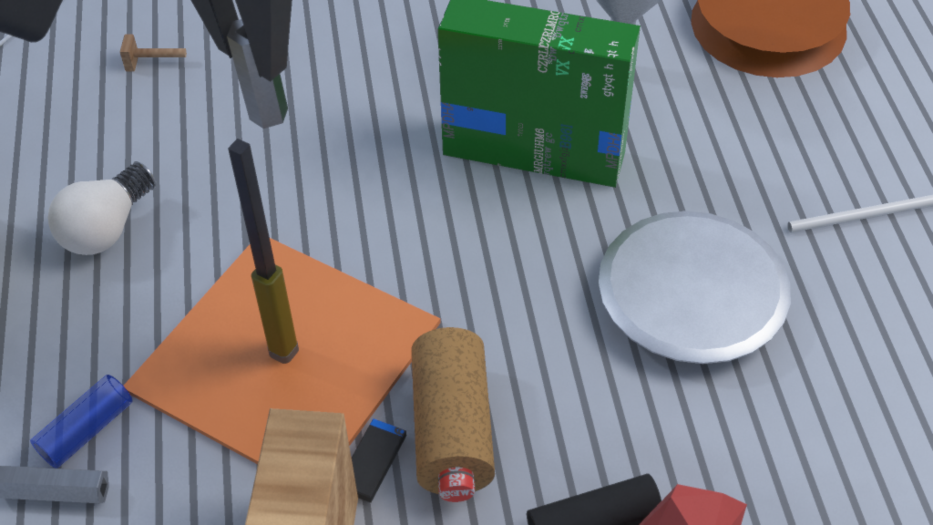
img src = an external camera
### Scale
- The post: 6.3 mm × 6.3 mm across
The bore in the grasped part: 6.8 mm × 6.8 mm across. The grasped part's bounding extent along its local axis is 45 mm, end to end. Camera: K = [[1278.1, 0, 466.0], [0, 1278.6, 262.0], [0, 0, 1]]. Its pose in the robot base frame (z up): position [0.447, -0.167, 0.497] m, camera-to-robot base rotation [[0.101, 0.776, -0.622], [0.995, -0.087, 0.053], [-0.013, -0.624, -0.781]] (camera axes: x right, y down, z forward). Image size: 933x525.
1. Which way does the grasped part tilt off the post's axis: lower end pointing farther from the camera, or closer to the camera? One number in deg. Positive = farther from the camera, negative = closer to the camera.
2
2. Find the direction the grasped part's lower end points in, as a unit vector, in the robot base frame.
[-0.04, 0.04, -1.00]
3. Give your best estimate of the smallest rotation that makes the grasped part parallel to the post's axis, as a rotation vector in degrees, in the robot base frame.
[-2, -3, 0]
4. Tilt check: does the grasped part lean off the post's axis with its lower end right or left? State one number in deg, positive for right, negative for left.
2
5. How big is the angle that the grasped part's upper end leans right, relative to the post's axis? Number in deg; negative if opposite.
-2
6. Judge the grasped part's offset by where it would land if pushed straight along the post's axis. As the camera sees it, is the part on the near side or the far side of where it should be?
the far side
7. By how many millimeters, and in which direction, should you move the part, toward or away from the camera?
13.7 mm toward the camera
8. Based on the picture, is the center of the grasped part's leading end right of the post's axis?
yes
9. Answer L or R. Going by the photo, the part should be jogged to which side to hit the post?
L
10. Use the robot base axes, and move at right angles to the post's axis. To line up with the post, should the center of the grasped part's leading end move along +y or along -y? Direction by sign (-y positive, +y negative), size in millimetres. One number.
11.7
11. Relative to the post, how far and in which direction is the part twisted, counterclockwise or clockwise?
It's twisted 10° clockwise.
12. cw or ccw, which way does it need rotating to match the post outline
ccw
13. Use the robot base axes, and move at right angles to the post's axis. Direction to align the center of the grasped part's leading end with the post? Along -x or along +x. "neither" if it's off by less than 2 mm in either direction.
+x
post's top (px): [238, 146]
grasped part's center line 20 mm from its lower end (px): [260, 78]
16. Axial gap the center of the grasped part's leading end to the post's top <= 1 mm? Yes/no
yes
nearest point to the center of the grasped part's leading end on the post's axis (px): [238, 145]
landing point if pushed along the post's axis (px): [269, 115]
